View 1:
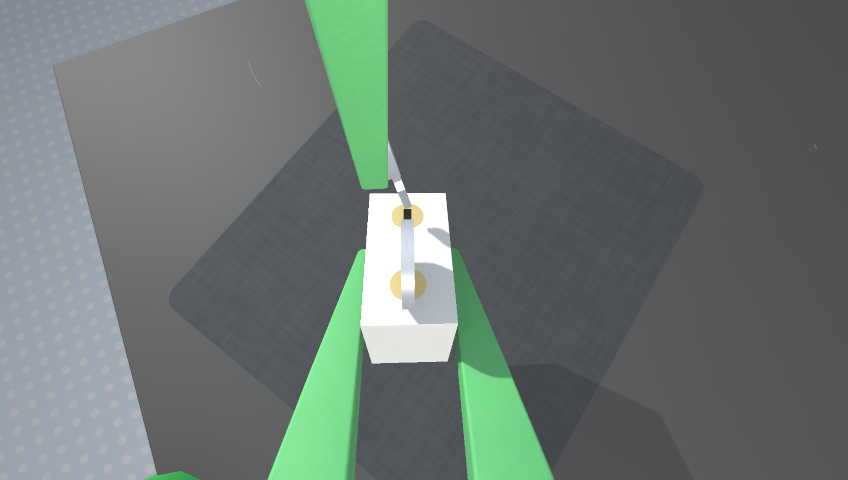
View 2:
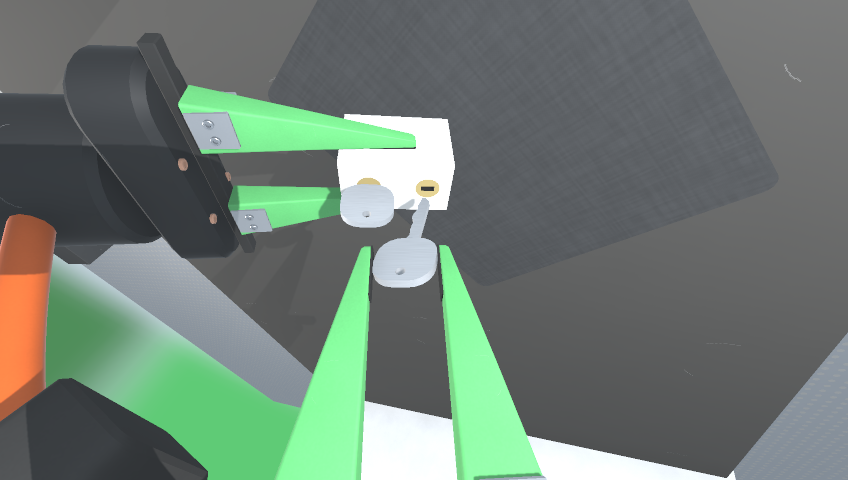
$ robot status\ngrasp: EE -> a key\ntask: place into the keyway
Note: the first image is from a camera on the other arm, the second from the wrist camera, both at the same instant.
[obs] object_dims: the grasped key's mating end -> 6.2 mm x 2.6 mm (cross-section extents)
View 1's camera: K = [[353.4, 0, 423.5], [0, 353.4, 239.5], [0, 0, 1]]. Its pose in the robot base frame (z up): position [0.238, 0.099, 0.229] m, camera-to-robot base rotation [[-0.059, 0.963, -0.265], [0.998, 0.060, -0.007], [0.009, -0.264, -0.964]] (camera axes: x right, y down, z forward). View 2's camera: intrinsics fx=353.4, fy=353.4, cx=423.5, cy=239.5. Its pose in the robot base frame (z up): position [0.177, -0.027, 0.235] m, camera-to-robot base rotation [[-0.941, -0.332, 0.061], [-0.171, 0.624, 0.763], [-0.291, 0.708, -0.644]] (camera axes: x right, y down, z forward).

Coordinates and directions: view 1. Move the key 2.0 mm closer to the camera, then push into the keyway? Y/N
No. That move goes the wrong way. Tilt the key's tail end 10° right and 14° farther from the camera, pivoting on its tip. Roll it 15° clockwise, as seen from its tail end. Shift the key 2.0 mm farther from the camera. Then slide it straight in.
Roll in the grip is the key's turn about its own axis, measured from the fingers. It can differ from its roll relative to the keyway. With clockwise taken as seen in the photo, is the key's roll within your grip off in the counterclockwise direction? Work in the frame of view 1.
Yes
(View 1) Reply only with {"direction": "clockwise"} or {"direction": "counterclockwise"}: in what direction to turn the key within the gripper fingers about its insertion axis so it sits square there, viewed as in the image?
{"direction": "clockwise"}
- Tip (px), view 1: (407, 205)
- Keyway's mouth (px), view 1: (407, 215)
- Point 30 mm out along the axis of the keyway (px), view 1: (406, 154)
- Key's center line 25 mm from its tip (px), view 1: (392, 167)
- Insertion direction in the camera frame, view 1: [-0.03, 0.58, 0.82]
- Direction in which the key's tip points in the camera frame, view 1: [0.14, 0.36, 0.92]
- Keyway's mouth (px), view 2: (427, 188)
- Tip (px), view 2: (424, 200)
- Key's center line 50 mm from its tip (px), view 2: (402, 272)
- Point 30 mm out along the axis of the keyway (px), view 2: (431, 234)
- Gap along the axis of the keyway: 8.1 mm
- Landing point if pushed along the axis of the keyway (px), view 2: (423, 188)
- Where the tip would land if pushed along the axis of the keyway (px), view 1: (407, 220)
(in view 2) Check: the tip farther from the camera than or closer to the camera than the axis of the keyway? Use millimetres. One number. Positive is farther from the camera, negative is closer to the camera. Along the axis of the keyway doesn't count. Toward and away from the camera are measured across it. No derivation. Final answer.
-0.1
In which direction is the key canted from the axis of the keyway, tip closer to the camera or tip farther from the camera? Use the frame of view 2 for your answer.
Farther
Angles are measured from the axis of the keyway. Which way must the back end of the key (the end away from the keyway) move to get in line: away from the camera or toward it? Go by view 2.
Away from the camera
